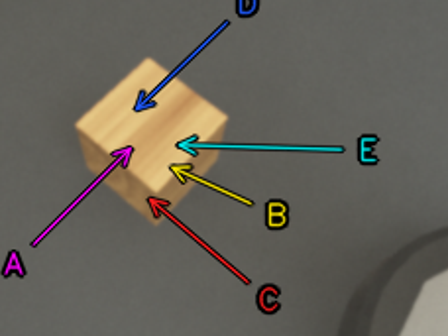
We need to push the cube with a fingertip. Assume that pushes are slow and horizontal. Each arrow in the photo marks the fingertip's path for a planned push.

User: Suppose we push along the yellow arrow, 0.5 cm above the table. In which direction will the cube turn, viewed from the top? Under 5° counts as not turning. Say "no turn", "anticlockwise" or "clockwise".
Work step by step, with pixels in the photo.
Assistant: The push goes from [251, 203] to [172, 167].
In the photo, it goes mostly left.
The center of mass is at [152, 143]. Projected to the push's height, it's at [152, 157].
The push's line passes through the center of mass.
Pushing left, through the center of mass, slides it with almost no turn.
Answer: no turn
